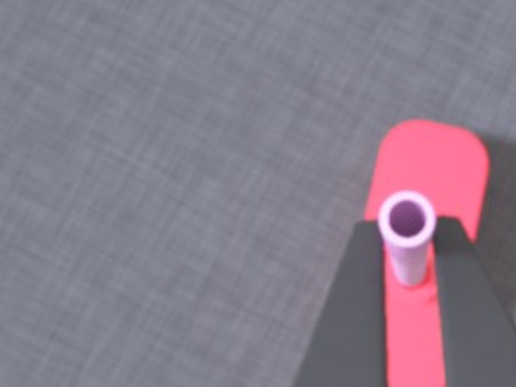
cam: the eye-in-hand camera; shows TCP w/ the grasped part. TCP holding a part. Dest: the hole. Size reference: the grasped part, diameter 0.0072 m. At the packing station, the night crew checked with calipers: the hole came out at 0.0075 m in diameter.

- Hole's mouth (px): (413, 271)
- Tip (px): (410, 271)
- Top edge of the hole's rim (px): (413, 257)
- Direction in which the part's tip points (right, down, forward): [-0.04, 0.18, 0.98]
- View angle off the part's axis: 4 degrees
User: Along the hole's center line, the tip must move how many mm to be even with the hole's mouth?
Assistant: Can't tell exactly when looking along the axis: roughly 0 to 18 mm. A side view would help.
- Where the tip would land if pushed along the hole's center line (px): (410, 272)
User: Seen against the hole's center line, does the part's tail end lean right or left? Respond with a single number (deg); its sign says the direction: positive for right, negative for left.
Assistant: 1
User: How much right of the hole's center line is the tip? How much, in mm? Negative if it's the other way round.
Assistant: -1
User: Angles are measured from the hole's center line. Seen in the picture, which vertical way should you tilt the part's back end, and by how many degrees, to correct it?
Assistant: Down, 2°
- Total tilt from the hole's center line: 2 degrees
